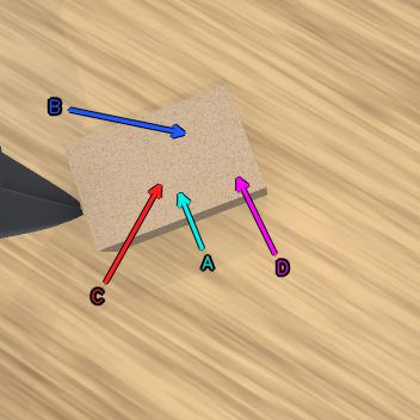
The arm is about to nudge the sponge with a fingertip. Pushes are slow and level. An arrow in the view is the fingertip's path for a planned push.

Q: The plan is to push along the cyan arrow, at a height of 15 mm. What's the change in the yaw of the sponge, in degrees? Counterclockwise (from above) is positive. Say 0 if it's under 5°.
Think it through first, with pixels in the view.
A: The push goes from (202, 248) to (180, 194).
In the view, it goes mostly up.
The center of mass is at (170, 170).
The push's line passes through the center of mass.
Pushing up, through the center of mass, slides it with almost no turn.
Answer: 0
